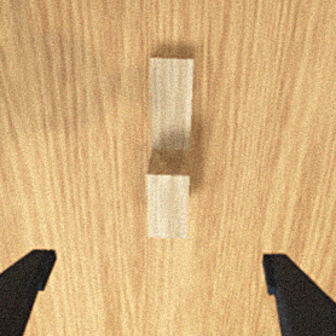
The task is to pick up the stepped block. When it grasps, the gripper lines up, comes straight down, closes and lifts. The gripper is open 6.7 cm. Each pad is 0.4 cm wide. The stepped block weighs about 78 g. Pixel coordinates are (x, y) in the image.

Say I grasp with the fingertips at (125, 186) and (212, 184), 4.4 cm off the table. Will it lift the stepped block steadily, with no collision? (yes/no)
yes
